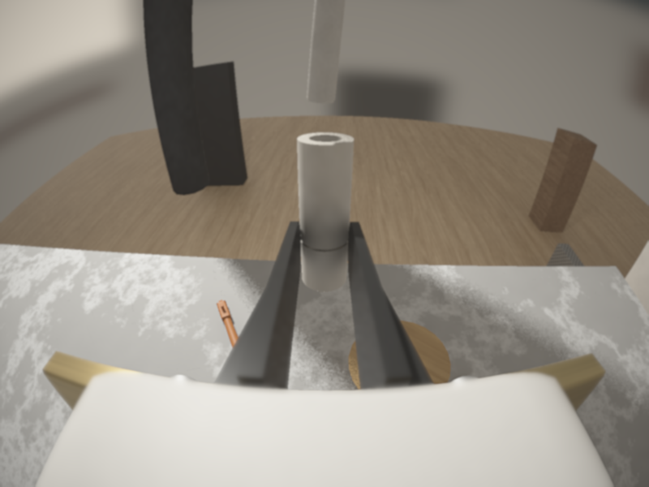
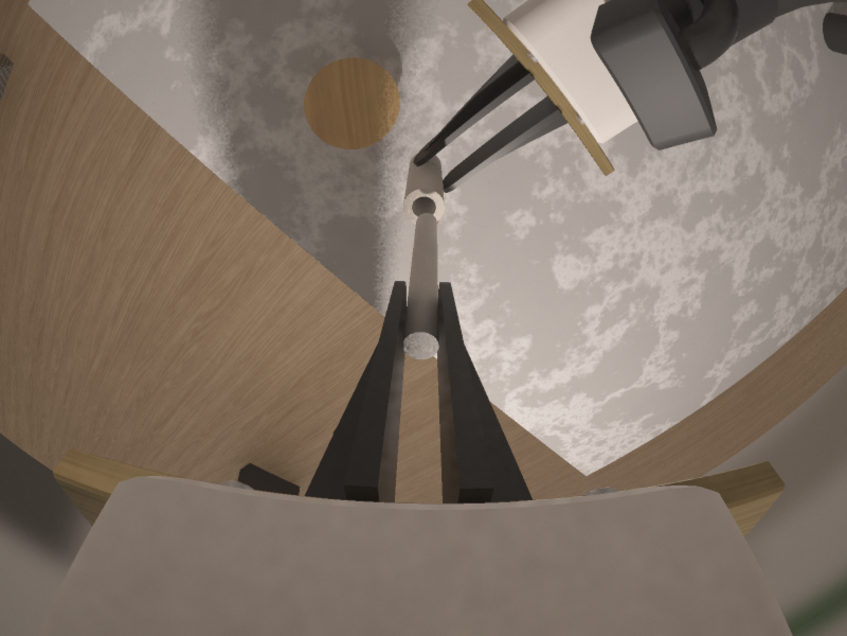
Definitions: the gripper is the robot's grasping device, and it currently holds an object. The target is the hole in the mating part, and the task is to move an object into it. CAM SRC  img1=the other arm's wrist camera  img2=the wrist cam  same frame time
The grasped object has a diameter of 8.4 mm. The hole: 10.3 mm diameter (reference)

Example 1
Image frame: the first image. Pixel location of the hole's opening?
(325, 138)
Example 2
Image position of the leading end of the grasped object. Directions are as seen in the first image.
(320, 101)
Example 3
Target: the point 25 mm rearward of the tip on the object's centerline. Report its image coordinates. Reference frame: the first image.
(328, 19)
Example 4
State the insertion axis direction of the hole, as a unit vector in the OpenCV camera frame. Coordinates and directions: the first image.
[-0.02, 0.84, 0.55]
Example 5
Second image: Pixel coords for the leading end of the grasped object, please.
(426, 222)
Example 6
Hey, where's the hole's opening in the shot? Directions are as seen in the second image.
(423, 207)
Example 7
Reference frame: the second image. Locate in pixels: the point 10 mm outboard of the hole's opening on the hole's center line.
(423, 217)
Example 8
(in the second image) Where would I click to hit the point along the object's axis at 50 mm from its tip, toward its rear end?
(423, 287)
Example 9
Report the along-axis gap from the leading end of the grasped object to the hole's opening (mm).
11.6 mm
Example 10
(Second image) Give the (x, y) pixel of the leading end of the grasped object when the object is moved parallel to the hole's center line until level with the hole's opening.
(426, 209)
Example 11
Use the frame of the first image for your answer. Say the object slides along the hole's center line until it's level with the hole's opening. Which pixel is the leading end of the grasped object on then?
(320, 138)
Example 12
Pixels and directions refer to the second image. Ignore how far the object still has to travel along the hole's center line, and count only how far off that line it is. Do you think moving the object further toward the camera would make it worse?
No
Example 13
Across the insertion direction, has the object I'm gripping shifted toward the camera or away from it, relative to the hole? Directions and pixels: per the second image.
It has shifted away from the camera.
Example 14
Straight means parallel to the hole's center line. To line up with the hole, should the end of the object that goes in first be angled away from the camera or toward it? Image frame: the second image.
toward
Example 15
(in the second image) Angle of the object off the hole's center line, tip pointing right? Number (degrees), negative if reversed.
+1
